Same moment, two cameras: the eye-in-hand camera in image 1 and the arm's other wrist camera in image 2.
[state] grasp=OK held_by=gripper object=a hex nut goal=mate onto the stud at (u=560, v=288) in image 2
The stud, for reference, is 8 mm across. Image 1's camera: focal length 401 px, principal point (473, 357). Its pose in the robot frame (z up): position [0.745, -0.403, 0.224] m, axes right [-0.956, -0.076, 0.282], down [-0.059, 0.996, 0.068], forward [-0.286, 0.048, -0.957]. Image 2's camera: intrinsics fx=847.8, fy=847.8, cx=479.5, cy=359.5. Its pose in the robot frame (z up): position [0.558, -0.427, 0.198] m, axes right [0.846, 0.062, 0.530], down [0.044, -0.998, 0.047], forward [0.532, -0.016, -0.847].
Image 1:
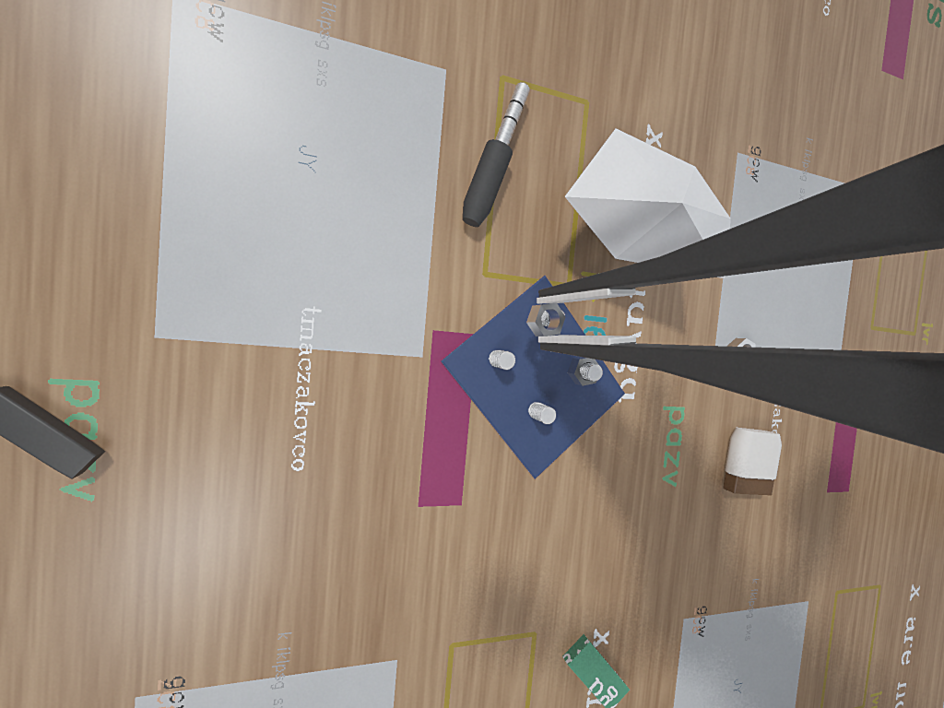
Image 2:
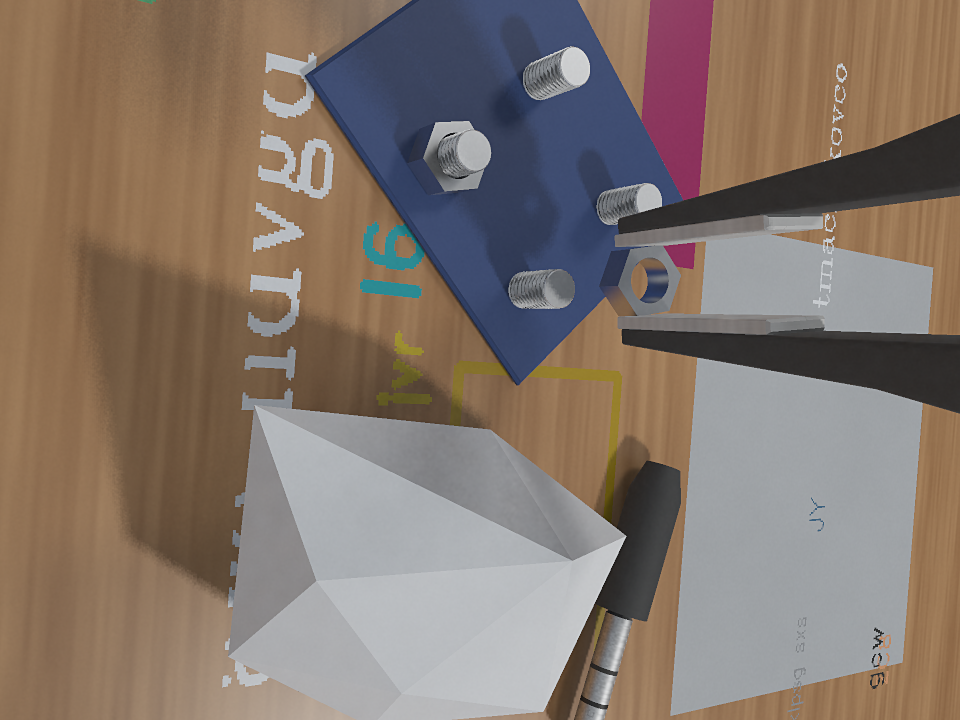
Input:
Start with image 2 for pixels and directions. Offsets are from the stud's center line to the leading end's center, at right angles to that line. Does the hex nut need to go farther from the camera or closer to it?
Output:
Closer to the camera, by 11.5 mm.
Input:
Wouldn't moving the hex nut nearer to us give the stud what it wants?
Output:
Yes
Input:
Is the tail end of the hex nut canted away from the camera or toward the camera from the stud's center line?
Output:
Toward
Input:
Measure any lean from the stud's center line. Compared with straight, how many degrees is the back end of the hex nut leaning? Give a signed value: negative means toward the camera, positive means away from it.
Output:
-7.1°
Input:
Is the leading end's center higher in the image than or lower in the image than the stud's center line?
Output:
Higher
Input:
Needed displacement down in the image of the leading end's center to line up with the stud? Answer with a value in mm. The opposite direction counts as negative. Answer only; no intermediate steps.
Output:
0.9
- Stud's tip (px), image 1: (557, 317)
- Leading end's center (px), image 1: (541, 320)
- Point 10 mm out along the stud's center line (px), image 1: (569, 316)
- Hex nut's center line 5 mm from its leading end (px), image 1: (548, 319)
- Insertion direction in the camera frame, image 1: [-0.28, -0.07, 0.96]
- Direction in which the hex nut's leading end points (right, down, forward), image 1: [-0.40, -0.06, 0.92]
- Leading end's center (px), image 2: (629, 281)
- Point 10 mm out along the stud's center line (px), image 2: (592, 287)
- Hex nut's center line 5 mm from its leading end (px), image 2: (644, 280)
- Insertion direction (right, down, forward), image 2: [-0.53, -0.05, 0.85]
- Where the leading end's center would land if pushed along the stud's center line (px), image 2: (605, 282)
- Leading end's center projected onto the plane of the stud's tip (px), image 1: (533, 320)
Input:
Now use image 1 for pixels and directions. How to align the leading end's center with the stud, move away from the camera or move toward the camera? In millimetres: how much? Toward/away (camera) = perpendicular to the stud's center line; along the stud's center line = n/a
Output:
Away, 11.5 mm
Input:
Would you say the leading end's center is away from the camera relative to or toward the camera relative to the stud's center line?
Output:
Toward
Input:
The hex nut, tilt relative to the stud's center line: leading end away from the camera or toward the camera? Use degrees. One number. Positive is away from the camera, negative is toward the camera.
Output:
-7.1
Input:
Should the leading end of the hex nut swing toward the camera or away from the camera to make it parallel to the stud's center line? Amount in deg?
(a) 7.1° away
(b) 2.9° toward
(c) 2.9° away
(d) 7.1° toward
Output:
a
